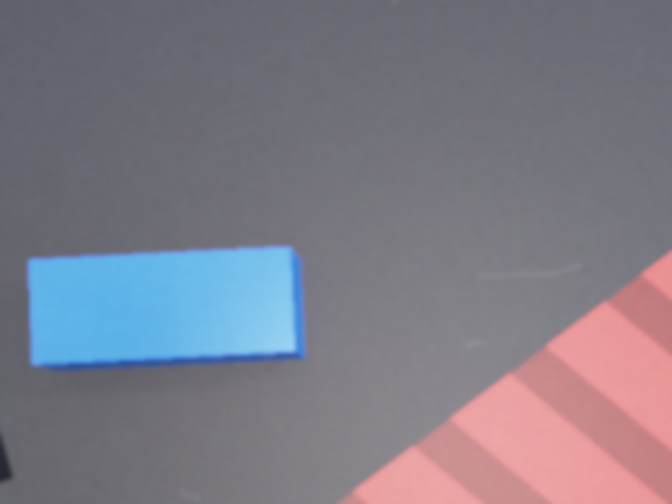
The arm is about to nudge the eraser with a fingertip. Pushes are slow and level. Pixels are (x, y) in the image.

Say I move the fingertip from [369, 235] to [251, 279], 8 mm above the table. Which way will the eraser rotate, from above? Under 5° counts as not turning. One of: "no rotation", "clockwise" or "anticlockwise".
no rotation
